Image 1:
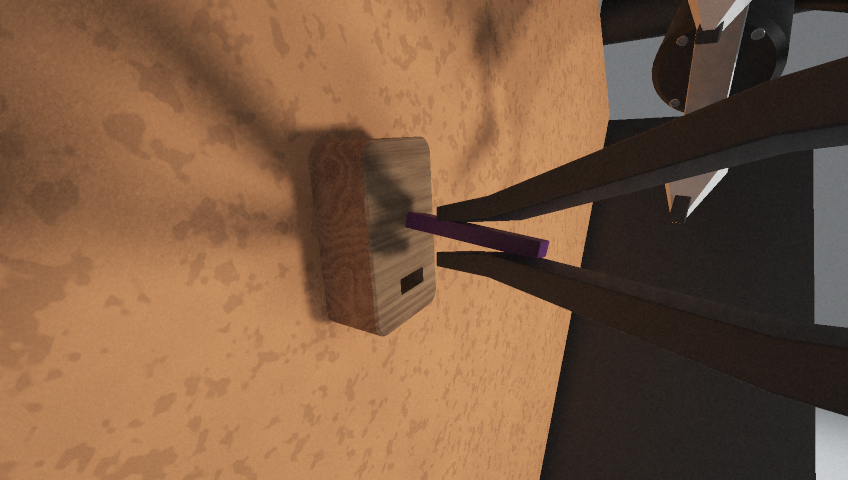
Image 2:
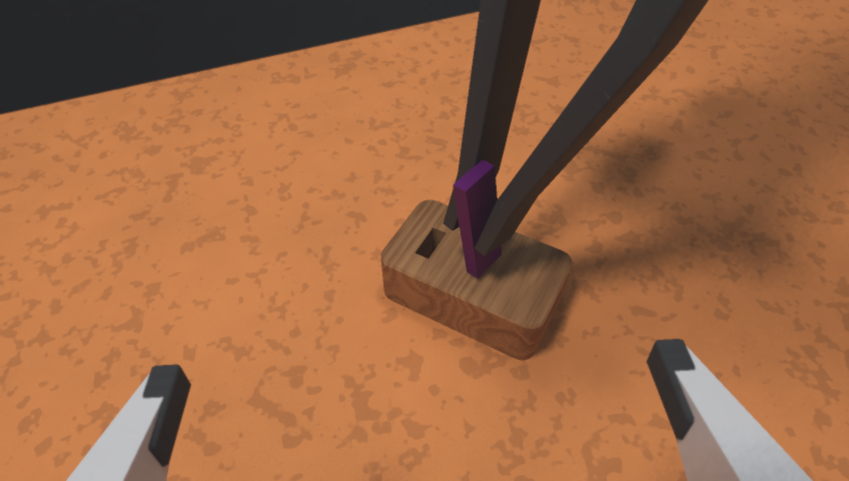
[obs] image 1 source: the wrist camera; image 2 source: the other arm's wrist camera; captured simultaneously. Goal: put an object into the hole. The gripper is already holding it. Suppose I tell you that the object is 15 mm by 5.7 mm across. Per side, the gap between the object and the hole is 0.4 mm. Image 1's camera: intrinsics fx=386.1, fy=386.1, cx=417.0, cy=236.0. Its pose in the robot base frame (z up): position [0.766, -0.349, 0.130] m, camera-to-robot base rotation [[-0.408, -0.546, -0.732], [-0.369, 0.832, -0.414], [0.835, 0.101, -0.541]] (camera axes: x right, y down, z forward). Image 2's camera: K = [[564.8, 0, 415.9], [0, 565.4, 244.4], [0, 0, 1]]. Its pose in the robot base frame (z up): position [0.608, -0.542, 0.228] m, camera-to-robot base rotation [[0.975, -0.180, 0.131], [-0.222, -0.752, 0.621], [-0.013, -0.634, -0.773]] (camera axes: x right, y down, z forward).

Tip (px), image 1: (415, 219)
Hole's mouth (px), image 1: (412, 280)
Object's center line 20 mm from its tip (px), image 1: (464, 231)
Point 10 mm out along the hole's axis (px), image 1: (434, 284)
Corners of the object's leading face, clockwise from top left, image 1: (407, 211), (426, 213), (423, 227), (404, 227)
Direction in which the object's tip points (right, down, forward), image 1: [-0.86, -0.22, 0.45]
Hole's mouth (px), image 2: (430, 242)
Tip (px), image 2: (484, 263)
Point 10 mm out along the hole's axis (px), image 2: (430, 226)
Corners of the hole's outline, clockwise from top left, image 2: (432, 227), (446, 233), (428, 259), (414, 253)
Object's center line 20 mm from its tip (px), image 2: (480, 230)
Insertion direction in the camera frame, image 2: [0.01, 0.63, 0.77]
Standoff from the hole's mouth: 3 mm
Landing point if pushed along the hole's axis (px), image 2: (483, 267)
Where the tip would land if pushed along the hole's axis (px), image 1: (410, 219)
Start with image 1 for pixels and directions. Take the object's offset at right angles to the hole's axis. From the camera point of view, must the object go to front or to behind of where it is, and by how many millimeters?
To behind, 8 mm
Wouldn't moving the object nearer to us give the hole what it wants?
No
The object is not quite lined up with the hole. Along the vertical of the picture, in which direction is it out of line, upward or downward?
Upward
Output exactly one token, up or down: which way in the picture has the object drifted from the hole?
up
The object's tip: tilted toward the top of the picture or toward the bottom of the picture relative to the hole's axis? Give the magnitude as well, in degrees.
6.4° up
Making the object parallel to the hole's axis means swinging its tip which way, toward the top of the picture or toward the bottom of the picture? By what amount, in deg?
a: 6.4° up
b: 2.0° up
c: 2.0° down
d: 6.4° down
d
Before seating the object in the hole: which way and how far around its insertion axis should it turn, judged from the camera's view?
counterclockwise 14.3°
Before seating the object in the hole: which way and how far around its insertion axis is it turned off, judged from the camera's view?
clockwise 14.3°
